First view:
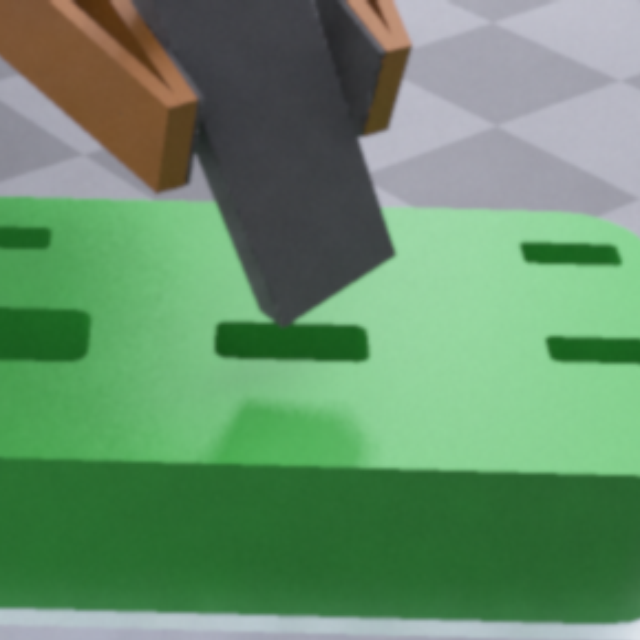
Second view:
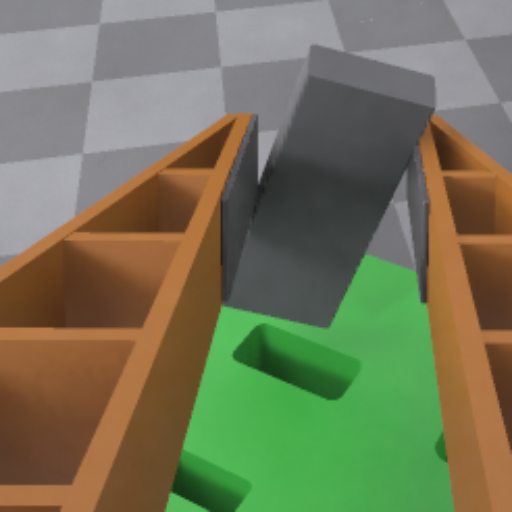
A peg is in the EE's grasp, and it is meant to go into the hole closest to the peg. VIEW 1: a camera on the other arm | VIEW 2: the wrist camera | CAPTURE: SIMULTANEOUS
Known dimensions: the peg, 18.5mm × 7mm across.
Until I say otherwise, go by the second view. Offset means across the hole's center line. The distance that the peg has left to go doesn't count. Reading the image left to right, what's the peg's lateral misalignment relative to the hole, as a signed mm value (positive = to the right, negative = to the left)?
-2.5 mm
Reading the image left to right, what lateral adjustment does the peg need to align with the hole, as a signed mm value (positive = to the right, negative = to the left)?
+2.5 mm
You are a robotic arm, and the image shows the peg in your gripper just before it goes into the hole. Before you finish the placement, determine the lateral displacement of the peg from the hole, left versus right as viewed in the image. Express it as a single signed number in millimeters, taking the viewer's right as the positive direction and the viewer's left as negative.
-2.5 mm
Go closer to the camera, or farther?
Closer.
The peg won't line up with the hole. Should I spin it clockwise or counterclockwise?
Spin it 29° clockwise.
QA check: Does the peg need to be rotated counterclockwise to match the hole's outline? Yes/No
No
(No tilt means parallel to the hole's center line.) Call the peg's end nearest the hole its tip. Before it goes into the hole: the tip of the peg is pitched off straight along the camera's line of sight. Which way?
Away from the lens
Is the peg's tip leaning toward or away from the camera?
It's leaning away from the camera.
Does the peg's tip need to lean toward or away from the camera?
It needs to lean toward the camera.
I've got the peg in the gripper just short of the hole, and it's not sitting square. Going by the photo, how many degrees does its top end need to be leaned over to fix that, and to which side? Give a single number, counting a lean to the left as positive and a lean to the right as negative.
18°
